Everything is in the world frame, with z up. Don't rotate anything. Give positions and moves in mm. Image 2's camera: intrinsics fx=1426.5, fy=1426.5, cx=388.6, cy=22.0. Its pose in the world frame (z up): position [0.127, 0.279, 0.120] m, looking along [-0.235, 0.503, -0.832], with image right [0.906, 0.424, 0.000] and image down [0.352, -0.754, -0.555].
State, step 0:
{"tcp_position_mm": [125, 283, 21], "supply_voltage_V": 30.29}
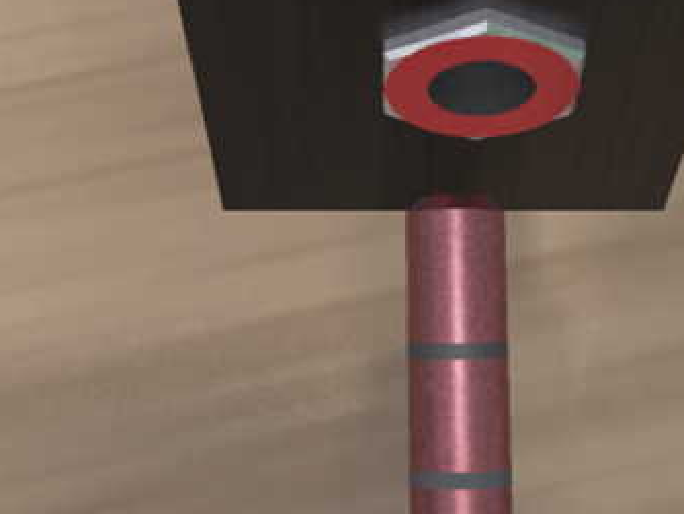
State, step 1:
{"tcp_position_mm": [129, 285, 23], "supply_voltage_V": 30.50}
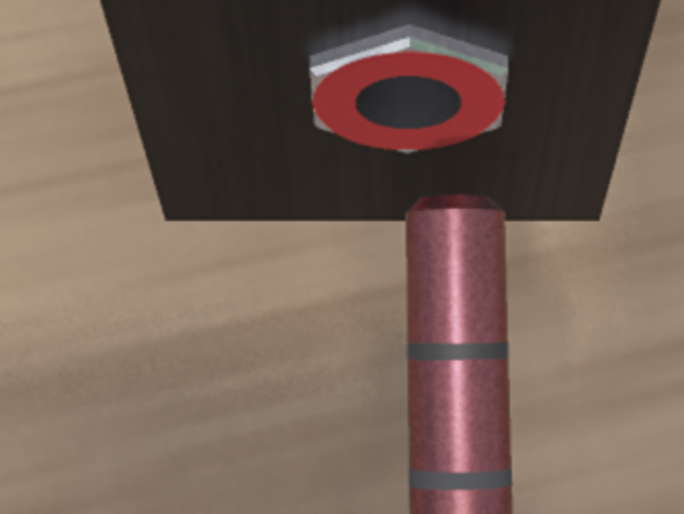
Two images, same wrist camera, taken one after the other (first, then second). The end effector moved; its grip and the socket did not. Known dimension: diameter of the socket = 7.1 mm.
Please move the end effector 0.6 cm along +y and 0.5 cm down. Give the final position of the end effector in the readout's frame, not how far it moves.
[129, 291, 18]

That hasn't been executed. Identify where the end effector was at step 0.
[125, 283, 21]
